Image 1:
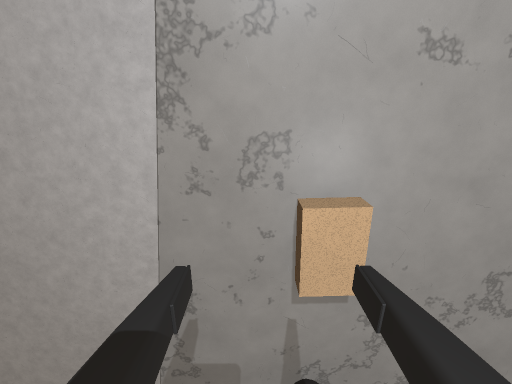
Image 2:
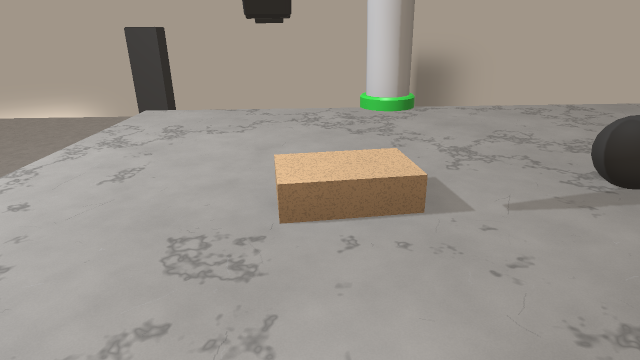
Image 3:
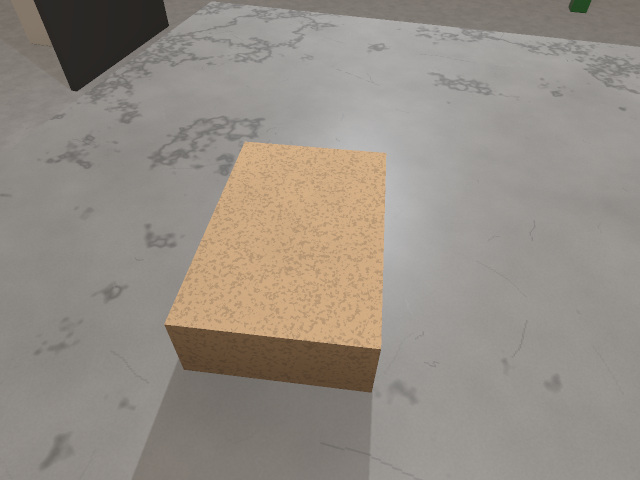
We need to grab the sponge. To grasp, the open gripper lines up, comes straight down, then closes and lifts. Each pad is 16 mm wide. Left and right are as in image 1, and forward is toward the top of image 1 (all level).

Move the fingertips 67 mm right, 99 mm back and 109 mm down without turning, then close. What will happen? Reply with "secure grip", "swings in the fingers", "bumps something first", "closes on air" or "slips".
secure grip
